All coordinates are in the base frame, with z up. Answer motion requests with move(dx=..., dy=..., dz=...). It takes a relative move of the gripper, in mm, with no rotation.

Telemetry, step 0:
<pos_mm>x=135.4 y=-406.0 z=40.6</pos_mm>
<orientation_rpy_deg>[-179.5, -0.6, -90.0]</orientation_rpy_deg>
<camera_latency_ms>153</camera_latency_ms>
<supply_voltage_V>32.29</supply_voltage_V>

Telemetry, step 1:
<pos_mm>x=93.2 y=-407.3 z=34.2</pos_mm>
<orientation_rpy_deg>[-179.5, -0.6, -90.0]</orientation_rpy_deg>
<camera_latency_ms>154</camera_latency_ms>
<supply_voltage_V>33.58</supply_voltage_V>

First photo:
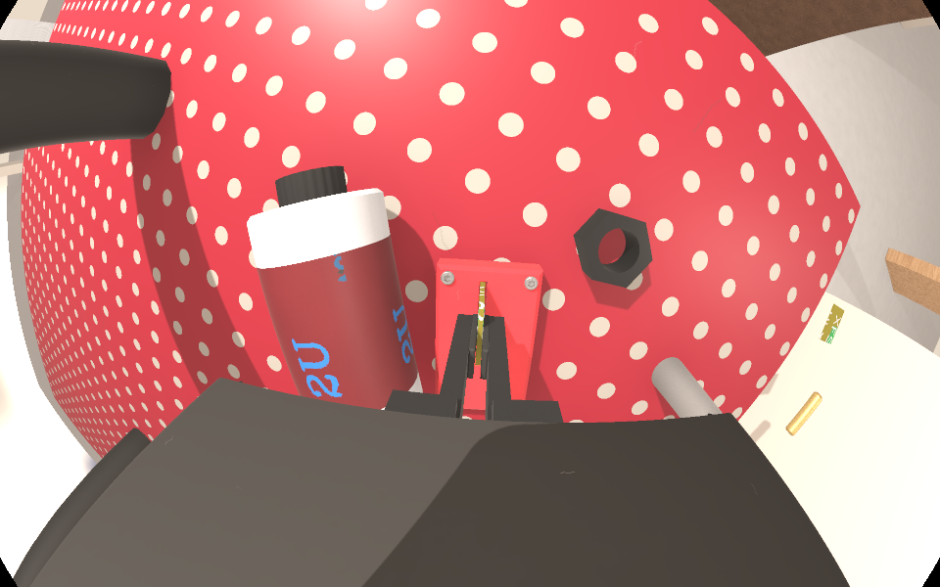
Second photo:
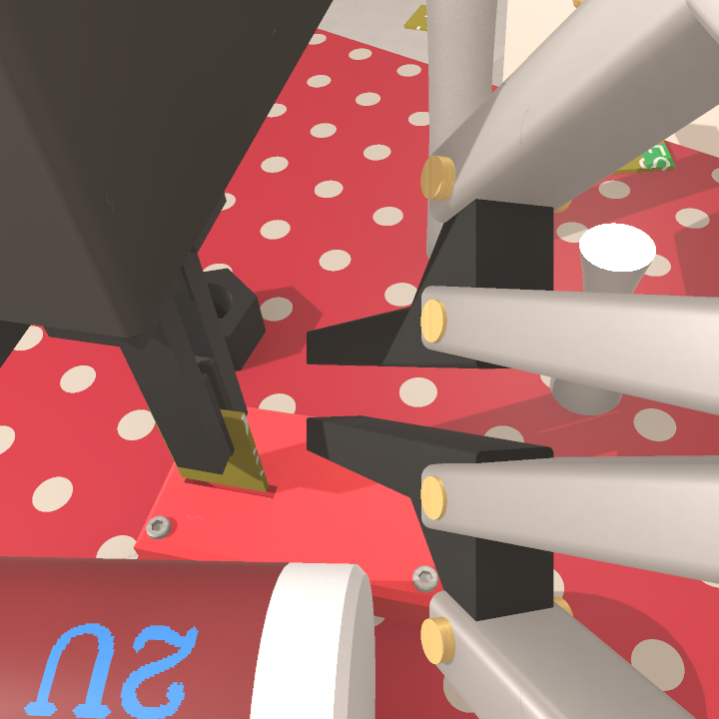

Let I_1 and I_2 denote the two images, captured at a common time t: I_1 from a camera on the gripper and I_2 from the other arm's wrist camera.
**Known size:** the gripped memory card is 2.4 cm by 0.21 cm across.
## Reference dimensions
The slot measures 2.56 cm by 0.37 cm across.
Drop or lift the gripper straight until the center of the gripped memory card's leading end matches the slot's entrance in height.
move(dx=0.0, dy=0.0, dz=-1.6)

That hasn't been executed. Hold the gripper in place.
move(dx=0.0, dy=0.0, dz=0.0)
